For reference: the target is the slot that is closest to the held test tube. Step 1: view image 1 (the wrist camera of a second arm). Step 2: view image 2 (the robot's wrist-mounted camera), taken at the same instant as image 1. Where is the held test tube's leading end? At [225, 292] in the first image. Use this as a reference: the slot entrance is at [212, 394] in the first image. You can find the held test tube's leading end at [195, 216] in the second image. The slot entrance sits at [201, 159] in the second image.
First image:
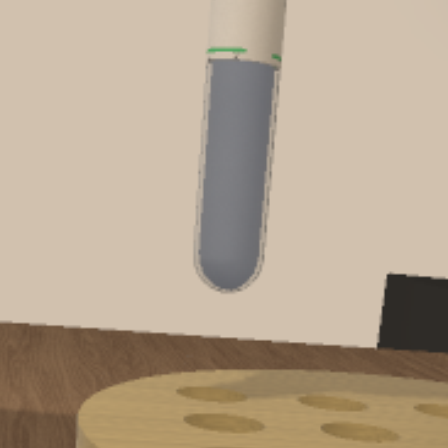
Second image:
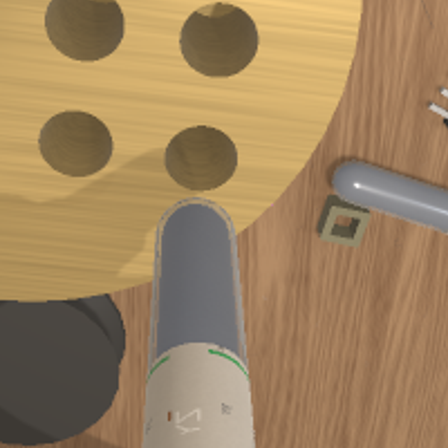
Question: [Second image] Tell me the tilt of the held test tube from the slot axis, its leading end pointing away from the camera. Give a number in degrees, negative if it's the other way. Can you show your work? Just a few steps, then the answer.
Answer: Leading end at [195, 216]
50 mm back along its center line: [197, 357]
If it were straight, that would be at [196, 353]
The difference has a component of 4.5 px away from the camera
At about 4.09 px/mm, that's 4.5 / 4.09 = 1.1 mm
Its back end leans asin(1.1 / 50) = 1° that way, so its leading end points towards the camera
Answer: -1
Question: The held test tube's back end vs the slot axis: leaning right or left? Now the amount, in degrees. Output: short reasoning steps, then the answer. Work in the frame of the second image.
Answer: Leading end at [195, 216]
50 mm back along its center line: [197, 357]
If it were straight, that would be at [196, 353]
The difference has a component of 1.3 px right
At about 5.24 px/mm, that's 1.3 / 5.24 = 0.2 mm
Its back end leans asin(0.2 / 50) = 0° that way
Answer: 0 degrees
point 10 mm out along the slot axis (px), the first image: [215, 358]
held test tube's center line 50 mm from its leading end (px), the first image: [241, 93]
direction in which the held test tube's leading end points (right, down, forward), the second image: [-0.01, -0.48, 0.88]
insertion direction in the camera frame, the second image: [-0.01, -0.46, 0.89]
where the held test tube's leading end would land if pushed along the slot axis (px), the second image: [195, 163]
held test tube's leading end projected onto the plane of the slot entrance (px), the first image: [216, 393]
